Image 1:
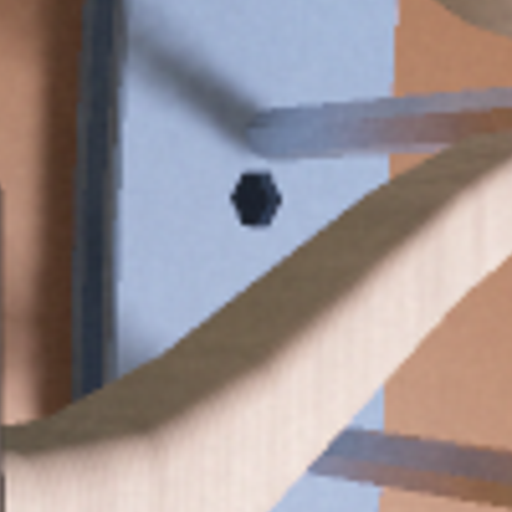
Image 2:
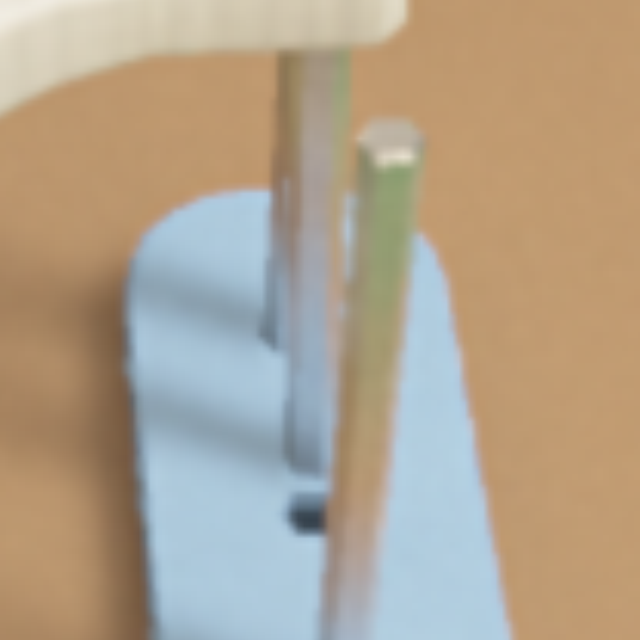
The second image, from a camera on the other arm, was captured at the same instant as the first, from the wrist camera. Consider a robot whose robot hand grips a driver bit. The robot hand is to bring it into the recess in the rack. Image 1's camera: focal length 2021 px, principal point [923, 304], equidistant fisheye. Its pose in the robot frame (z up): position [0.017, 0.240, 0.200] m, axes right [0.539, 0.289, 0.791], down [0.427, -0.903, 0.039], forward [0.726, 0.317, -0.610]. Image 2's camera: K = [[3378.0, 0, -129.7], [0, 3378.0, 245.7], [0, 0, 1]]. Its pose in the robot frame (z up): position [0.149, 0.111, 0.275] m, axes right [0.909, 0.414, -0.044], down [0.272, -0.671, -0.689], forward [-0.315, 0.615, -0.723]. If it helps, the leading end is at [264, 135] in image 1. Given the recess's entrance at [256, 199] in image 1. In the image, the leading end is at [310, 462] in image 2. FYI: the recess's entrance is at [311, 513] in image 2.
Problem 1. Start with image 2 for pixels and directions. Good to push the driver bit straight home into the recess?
Not yet. Twist the driver bit 12° counterclockwise, as seen from its rear end. Shift the driver bit 0.0053 m towards the camera. Then push it straight in.
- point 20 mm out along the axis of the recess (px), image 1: [399, 198]
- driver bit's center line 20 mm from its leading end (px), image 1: [401, 125]
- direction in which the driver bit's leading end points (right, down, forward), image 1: [-0.77, -0.02, 0.63]
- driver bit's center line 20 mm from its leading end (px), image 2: [314, 298]
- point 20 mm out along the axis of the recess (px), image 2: [324, 352]
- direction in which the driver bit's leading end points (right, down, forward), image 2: [0.08, 0.70, 0.71]
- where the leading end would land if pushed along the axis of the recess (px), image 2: [310, 463]
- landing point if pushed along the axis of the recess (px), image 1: [262, 135]

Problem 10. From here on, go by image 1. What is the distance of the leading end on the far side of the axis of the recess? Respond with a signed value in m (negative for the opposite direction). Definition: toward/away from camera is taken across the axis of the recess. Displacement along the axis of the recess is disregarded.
0.0008

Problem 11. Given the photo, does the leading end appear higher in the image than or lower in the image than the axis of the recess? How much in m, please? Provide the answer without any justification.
0.0053 m higher

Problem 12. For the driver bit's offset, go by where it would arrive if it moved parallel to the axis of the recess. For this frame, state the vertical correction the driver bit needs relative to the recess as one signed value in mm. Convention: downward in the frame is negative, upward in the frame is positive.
-5.3 mm
